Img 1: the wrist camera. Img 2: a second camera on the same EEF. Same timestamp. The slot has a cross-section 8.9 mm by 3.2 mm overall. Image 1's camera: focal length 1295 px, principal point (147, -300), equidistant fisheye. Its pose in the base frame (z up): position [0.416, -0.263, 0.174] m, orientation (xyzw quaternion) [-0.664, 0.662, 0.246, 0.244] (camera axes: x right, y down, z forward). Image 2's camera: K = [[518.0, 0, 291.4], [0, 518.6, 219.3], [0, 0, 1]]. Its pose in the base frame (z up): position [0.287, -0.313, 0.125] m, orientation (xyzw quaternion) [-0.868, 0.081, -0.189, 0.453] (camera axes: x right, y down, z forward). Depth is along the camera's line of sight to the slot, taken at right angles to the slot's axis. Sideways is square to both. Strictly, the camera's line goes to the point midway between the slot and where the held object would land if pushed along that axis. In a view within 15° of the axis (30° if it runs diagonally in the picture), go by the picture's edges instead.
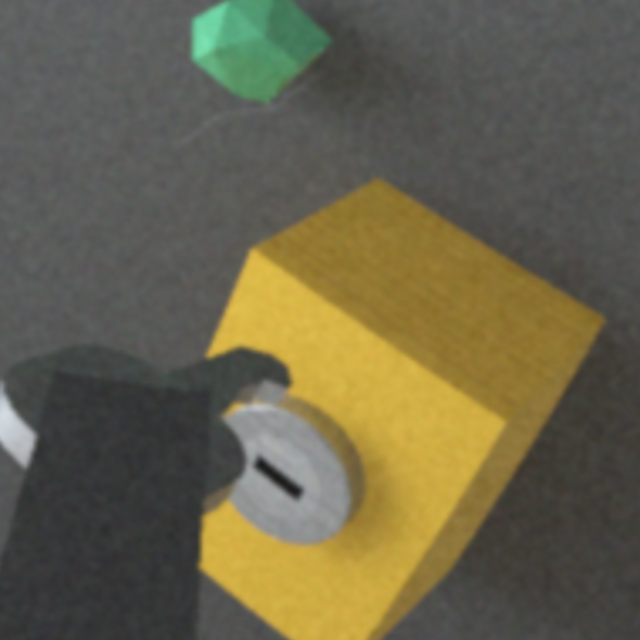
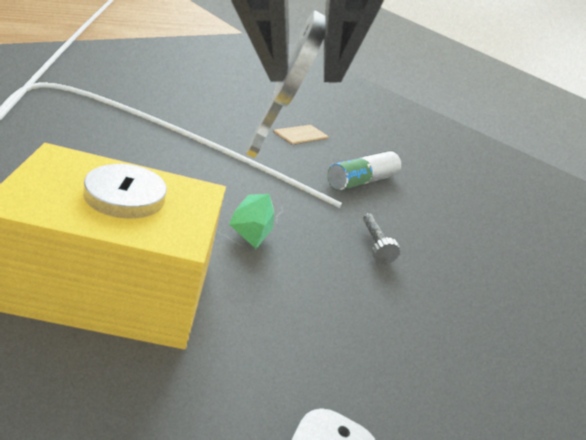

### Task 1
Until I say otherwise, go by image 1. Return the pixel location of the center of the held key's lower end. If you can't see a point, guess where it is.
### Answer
(275, 368)

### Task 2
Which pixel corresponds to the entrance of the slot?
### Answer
(278, 478)

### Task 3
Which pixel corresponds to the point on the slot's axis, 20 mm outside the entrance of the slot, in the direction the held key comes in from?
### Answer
(190, 540)

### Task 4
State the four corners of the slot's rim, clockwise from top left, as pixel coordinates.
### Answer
(258, 453), (305, 489), (298, 502), (251, 467)

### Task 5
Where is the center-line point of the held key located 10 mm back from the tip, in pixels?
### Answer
(231, 388)

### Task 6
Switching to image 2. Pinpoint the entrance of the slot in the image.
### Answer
(126, 183)

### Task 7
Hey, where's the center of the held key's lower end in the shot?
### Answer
(250, 154)

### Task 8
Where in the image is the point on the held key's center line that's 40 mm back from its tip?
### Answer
(315, 27)

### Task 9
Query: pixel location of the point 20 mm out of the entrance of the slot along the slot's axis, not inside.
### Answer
(132, 123)

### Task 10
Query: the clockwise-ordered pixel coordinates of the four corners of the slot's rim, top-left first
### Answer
(125, 175), (135, 178), (127, 192), (116, 189)

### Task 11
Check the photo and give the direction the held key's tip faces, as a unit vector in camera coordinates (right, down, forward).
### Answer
[-0.46, 0.75, 0.48]

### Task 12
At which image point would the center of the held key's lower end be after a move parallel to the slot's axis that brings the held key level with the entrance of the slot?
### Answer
(237, 209)

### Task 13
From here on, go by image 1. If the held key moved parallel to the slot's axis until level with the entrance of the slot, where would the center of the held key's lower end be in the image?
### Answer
(361, 310)

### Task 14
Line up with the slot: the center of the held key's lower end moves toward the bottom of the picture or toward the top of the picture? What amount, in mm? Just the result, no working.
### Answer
down, 12.4 mm

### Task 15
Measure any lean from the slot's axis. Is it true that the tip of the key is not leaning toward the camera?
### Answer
Yes

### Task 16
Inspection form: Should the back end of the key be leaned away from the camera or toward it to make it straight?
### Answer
The back end should be leaned 11.6° away from the camera.

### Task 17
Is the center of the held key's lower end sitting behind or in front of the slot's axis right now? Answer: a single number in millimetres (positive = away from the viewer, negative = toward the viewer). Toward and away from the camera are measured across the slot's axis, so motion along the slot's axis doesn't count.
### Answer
-32.0

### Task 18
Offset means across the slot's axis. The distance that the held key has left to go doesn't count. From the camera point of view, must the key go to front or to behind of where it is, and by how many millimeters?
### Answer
To behind, 32.0 mm

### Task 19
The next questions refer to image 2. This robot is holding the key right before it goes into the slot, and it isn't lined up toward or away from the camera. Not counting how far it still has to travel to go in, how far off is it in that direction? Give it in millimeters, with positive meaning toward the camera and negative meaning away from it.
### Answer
+4.0 mm

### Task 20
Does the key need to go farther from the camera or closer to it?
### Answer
Farther from the camera, by 4.0 mm.
